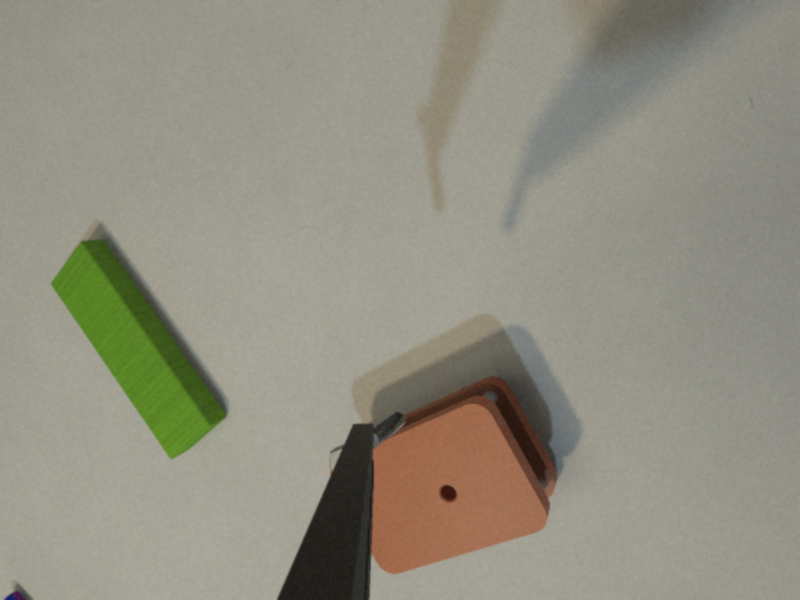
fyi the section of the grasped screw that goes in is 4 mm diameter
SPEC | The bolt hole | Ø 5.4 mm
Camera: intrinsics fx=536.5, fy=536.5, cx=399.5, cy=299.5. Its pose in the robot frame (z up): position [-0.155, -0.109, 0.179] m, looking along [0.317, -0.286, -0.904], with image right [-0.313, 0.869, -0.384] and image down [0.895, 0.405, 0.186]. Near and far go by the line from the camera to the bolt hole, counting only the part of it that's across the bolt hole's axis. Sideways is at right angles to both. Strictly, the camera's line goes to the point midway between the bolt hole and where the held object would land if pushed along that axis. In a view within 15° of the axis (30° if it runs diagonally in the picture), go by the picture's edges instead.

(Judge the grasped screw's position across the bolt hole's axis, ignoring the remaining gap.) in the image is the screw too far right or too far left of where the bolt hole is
too far left
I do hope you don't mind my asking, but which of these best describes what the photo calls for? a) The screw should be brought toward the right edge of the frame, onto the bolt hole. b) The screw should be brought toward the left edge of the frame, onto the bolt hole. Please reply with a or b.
a
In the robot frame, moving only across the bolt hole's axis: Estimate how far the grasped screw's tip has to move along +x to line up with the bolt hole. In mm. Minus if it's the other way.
35.6
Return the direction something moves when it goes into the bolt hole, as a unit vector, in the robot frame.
[0.00, 0.00, -1.00]
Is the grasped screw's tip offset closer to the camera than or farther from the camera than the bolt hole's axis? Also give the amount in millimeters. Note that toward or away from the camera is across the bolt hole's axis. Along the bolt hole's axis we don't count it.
closer, 31.3 mm
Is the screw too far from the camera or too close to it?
Too close to the camera, by 31.3 mm.
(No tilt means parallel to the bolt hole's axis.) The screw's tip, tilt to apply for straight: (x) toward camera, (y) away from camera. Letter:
x
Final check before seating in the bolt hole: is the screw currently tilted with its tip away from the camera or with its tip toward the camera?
It is tilted with its tip 5° away from the camera.
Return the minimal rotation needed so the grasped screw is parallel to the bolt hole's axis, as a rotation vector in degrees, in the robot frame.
[-1, 5, 0]
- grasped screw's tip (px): (398, 419)
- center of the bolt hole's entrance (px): (448, 493)
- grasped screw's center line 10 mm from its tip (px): (382, 431)
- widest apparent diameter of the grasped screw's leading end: 16 px
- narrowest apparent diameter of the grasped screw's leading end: 14 px
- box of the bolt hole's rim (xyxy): [440, 485, 455, 501]
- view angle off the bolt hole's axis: 35°
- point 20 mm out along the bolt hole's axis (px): (427, 528)
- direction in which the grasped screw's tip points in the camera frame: [0.38, -0.09, 0.92]
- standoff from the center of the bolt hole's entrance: 33.1 mm
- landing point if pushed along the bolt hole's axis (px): (439, 378)
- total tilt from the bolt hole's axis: 6°
